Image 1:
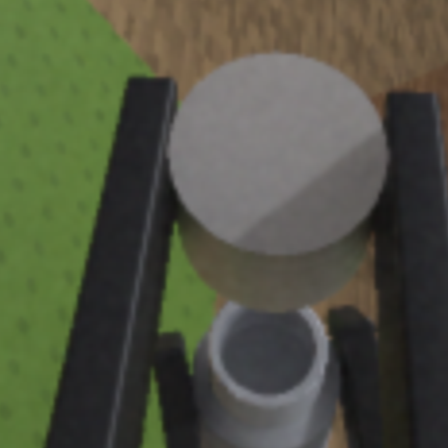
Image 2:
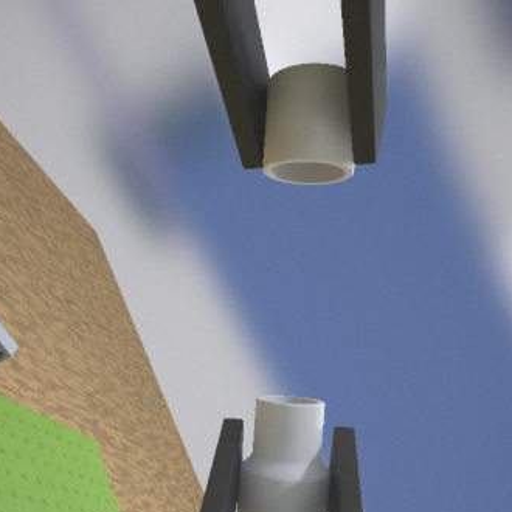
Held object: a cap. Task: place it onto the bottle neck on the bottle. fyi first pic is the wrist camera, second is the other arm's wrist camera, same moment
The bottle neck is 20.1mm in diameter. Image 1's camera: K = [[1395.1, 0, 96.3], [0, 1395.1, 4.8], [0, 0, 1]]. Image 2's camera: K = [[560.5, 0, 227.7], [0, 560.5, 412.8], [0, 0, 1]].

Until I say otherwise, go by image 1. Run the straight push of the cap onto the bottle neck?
Yes. It's lined up and straight, so guide it straight on.
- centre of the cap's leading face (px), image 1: (273, 217)
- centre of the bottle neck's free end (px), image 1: (267, 346)
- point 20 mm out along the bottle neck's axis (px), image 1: (268, 312)
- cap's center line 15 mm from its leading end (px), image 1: (275, 175)
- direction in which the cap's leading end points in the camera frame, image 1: [0.09, 0.48, 0.87]
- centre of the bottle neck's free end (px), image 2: (290, 400)
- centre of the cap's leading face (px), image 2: (307, 173)
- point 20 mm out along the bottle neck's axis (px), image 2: (295, 331)
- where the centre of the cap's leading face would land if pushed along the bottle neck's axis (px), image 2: (290, 400)
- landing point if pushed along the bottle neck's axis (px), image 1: (267, 346)
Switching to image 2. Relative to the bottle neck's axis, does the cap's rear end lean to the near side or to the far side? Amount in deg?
0°
